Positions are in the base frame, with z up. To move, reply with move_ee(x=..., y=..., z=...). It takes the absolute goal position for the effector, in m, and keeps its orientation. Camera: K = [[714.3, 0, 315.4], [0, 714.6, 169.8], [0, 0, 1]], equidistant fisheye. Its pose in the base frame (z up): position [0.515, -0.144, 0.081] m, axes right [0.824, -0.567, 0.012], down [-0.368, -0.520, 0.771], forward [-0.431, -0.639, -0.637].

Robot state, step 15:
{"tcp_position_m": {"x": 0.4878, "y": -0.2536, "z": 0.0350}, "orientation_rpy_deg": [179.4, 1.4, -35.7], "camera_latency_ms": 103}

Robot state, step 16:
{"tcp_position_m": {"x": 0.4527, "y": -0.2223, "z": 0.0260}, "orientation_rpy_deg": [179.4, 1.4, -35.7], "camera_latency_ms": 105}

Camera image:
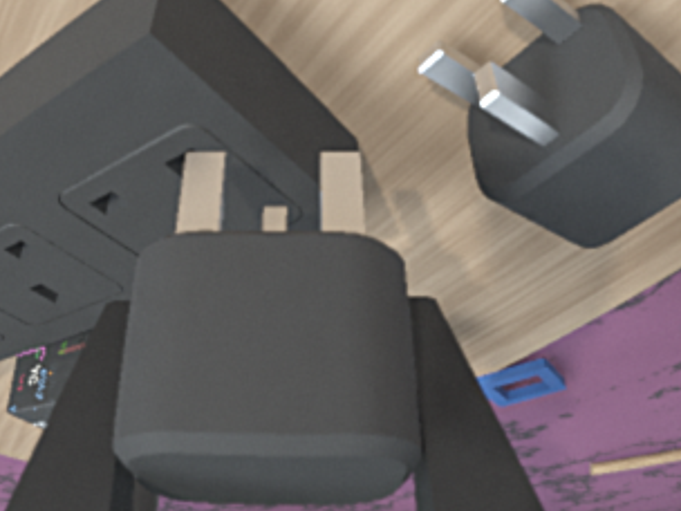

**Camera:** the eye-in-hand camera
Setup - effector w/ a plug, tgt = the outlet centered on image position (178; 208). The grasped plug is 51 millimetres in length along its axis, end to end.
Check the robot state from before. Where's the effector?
{"x": 0.4527, "y": -0.2223, "z": 0.0260}

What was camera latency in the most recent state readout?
105 ms

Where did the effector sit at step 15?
{"x": 0.4878, "y": -0.2536, "z": 0.0350}

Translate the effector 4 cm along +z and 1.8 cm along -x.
move_ee(x=0.4347, y=-0.2223, z=0.0660)

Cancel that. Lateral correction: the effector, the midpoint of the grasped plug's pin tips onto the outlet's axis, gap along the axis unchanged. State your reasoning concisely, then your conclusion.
Now at {"x": 0.4527, "y": -0.2223, "z": 0.0260}
Move by {"x": -0.0262, "y": -0.0017, "z": 0.0000}
x: 0.4527 - 0.0262 = 0.4265
y: -0.2223 - 0.0017 = -0.2240
z: 0.0260 + 0.0000 = 0.0260
Final answer: move_ee(x=0.4265, y=-0.2240, z=0.0260)
